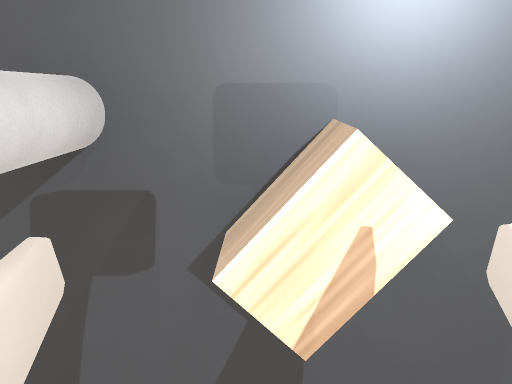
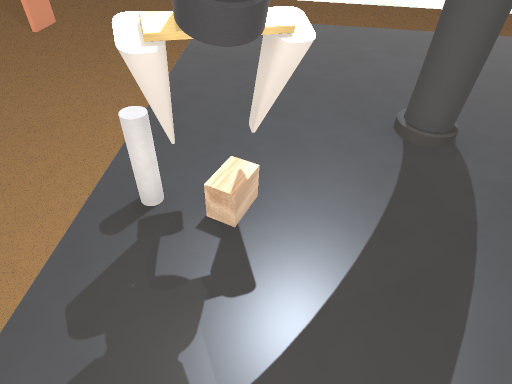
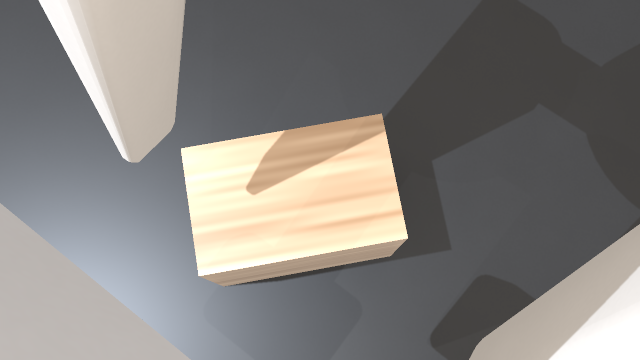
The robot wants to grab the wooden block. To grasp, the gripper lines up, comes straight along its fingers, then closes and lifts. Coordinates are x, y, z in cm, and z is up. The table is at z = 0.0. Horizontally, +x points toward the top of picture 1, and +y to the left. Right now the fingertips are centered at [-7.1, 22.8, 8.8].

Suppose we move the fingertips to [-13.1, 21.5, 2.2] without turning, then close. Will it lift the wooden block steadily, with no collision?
No.

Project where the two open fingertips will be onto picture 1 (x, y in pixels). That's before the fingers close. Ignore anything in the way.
[197, 363] and [423, 358]
